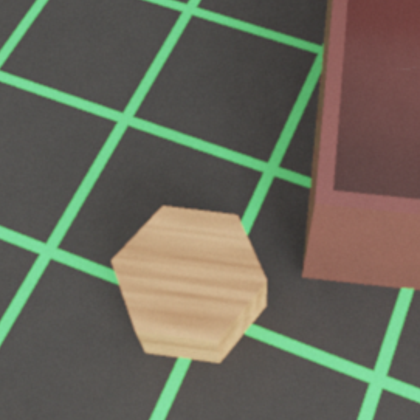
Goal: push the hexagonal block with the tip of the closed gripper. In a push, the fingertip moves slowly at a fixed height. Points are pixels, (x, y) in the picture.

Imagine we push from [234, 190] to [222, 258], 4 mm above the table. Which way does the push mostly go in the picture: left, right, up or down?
down

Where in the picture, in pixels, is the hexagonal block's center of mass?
[191, 284]

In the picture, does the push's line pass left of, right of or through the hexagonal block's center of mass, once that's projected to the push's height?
Right of it

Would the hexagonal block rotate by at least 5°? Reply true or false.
true
